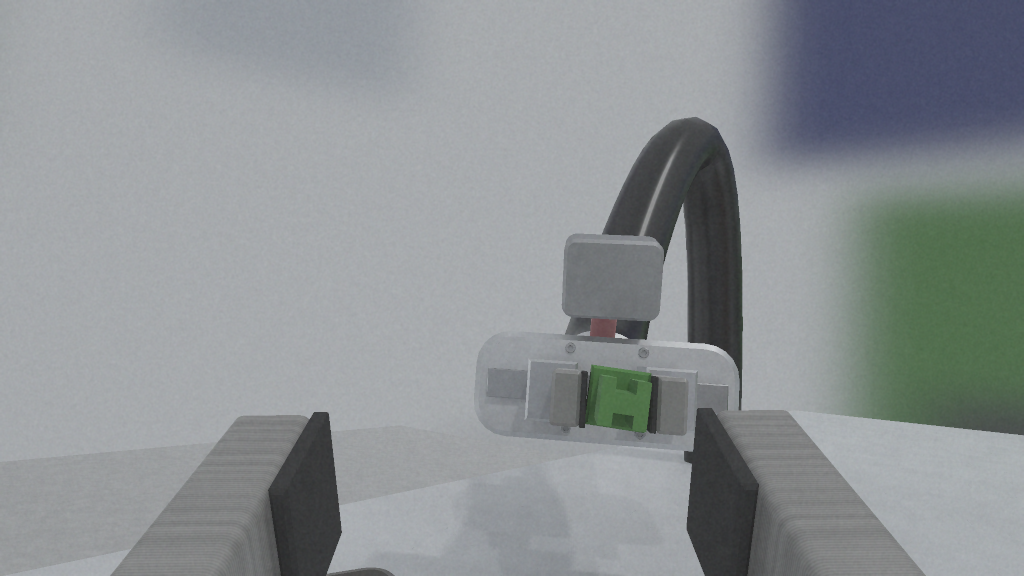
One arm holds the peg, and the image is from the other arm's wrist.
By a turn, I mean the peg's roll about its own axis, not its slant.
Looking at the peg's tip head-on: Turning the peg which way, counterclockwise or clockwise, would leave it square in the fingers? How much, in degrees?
counterclockwise, 4 deg
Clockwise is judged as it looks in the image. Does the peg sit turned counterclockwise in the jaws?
no
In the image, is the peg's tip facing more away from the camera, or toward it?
toward
